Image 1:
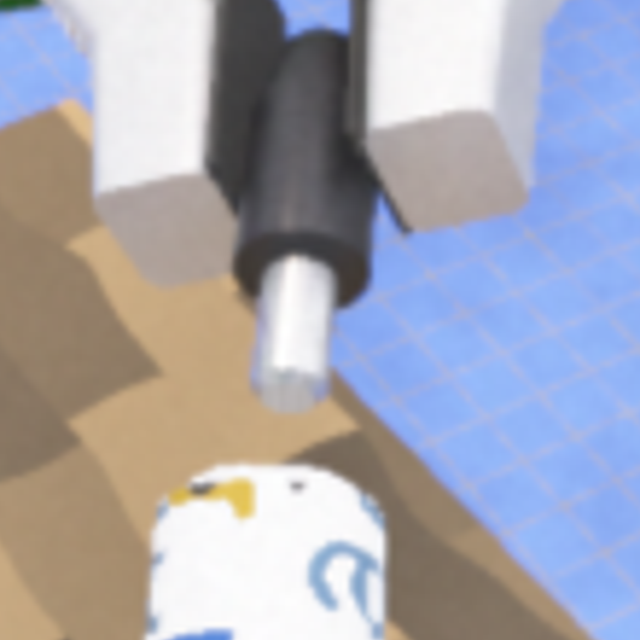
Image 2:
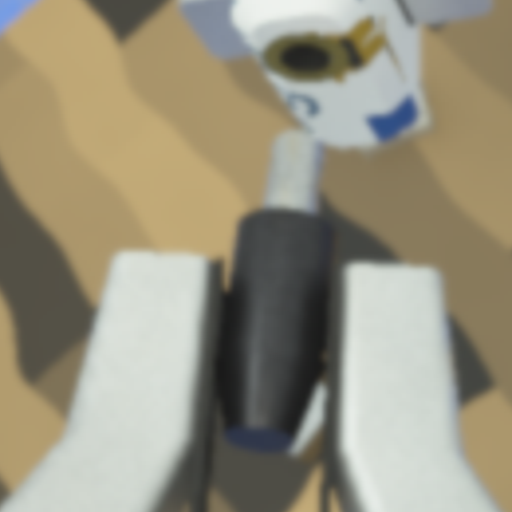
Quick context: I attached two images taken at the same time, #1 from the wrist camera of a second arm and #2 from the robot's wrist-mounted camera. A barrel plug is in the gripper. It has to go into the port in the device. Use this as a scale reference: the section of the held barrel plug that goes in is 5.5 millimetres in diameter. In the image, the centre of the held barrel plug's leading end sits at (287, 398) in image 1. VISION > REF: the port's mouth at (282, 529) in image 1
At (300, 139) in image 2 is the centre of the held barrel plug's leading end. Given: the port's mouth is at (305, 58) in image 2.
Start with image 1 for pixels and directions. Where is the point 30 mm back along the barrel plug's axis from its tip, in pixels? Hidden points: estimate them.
(322, 79)
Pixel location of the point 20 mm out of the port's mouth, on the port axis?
(292, 292)
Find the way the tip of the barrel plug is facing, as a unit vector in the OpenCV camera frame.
[-0.08, 0.82, -0.56]
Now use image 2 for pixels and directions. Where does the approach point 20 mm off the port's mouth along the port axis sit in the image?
(294, 220)
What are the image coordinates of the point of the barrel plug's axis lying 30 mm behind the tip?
(263, 414)
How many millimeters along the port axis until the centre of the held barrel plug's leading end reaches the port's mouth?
10.5 mm
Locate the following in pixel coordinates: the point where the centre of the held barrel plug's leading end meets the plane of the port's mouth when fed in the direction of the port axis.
(305, 57)
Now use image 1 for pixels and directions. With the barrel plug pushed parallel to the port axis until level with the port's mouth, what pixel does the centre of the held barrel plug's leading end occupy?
(282, 528)
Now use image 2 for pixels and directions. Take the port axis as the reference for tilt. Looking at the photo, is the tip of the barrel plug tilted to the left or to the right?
To the right.
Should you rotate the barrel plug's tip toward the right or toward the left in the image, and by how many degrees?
Toward the left, 3°
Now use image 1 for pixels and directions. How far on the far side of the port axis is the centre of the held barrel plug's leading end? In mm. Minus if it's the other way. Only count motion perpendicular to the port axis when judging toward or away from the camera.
-0.1
